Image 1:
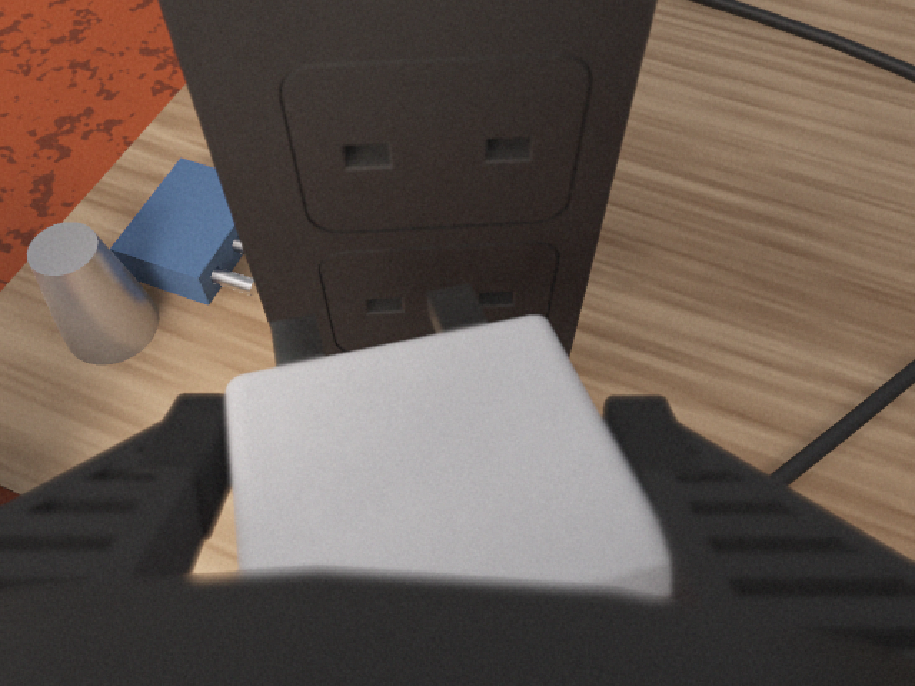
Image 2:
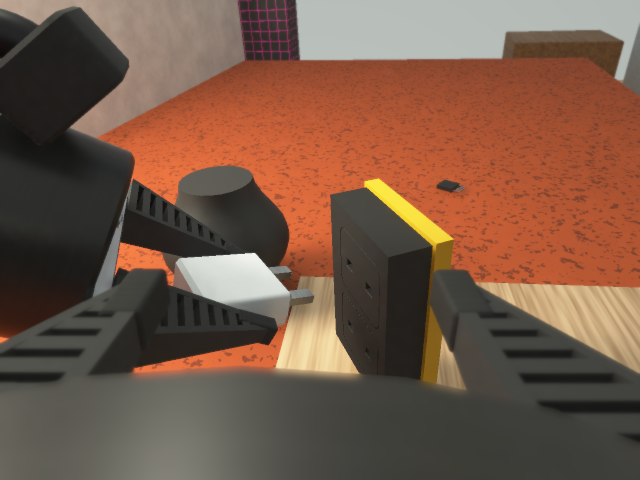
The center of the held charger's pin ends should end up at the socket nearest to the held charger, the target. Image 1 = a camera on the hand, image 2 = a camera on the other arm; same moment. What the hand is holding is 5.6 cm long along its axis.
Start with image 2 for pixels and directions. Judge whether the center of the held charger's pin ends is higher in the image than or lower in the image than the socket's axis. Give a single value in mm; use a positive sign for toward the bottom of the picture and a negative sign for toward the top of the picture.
-3.9
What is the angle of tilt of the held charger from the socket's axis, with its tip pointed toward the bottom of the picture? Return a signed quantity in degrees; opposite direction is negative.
6.5
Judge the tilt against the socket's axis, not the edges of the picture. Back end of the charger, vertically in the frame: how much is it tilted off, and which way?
6.5°, up
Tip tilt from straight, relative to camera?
18.9° away from the camera.
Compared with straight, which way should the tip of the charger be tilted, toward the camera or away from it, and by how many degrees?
Toward the camera, 18.9°
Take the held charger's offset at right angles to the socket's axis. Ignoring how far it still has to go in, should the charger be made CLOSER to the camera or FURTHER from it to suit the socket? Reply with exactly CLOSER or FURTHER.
CLOSER
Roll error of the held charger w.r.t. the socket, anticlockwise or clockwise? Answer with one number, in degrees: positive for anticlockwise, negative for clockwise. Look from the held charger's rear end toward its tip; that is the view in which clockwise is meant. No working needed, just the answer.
0.0
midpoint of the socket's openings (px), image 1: (438, 153)
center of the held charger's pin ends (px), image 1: (372, 311)
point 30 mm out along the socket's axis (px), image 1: (452, 314)
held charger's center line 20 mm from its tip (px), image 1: (402, 409)
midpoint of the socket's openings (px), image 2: (358, 276)
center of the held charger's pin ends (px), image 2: (299, 283)
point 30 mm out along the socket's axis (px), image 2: (299, 292)
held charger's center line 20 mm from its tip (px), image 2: (262, 287)
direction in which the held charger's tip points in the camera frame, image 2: [0.83, -0.05, 0.55]
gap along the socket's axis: 26.4 mm
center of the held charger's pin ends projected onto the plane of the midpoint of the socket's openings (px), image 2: (349, 270)
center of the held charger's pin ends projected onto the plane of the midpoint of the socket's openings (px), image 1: (369, 173)
